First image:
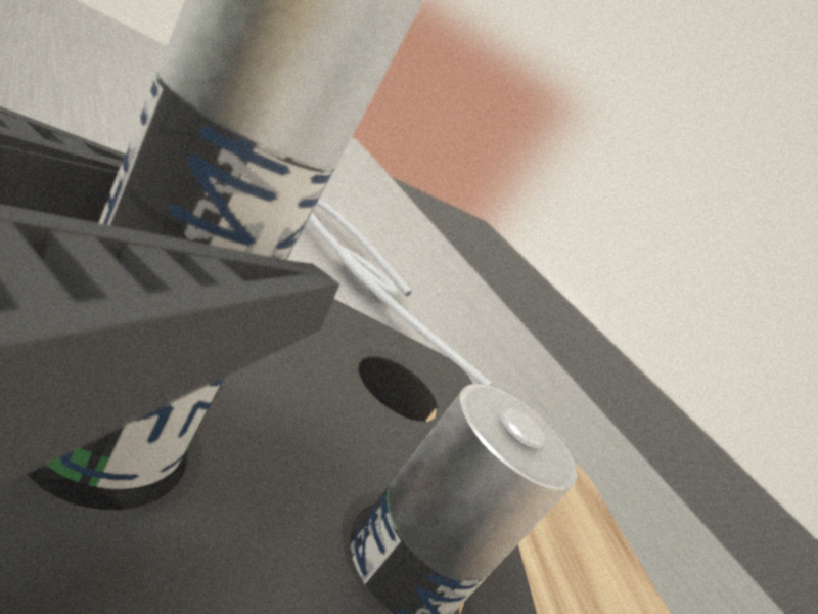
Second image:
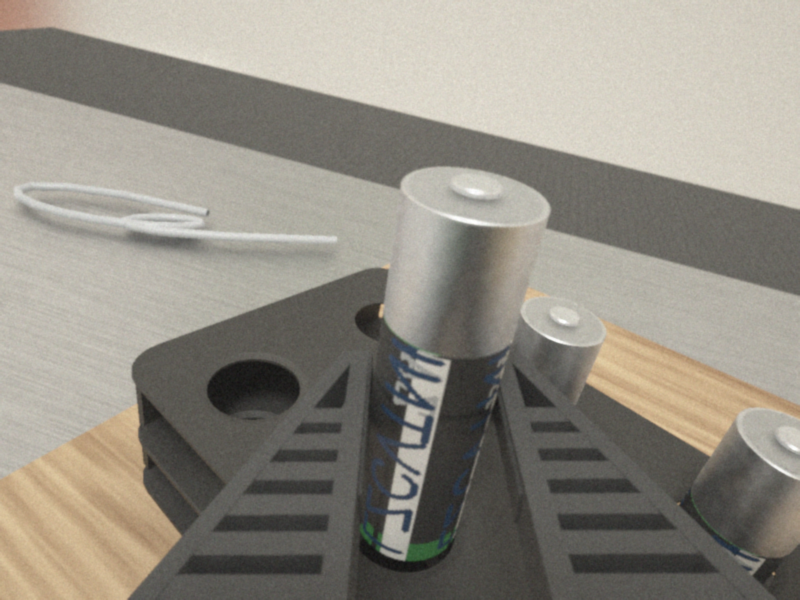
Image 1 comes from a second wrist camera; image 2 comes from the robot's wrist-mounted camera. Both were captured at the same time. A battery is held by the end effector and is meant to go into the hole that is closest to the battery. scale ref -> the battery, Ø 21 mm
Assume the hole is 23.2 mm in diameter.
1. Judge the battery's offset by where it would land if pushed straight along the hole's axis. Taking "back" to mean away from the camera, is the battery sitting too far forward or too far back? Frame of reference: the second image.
too far forward
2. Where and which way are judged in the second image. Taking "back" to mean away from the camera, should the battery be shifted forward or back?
back
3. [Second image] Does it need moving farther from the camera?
Yes.
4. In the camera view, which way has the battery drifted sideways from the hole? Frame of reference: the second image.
To the right
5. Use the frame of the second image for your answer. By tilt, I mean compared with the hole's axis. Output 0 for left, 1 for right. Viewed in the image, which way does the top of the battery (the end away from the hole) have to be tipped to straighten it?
1
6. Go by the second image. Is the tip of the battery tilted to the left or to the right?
The tip is tilted to the right.
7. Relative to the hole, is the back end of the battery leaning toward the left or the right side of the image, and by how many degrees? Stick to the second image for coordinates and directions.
Toward the left side, 1.9 degrees
